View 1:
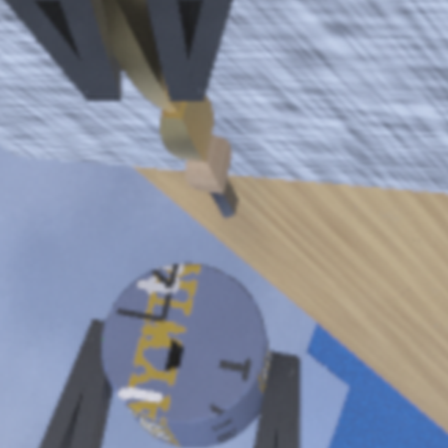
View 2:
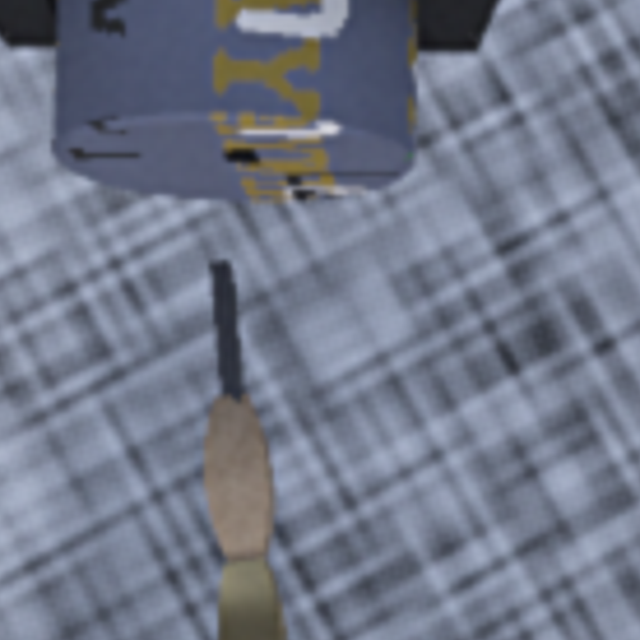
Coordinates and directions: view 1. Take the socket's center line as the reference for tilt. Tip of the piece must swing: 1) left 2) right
1
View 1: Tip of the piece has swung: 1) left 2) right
2
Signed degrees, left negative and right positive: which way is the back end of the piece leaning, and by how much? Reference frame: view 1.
-6.0°
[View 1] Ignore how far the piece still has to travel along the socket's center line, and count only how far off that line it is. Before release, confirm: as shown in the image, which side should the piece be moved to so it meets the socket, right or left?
Left
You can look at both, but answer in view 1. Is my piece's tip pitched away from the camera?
No.
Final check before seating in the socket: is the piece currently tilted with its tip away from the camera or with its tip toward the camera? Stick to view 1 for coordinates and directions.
It is tilted with its tip 3.3° toward the camera.
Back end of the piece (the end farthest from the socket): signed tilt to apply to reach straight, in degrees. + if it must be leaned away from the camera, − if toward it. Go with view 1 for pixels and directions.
-3.3°
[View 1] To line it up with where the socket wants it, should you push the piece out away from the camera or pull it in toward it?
Pull in
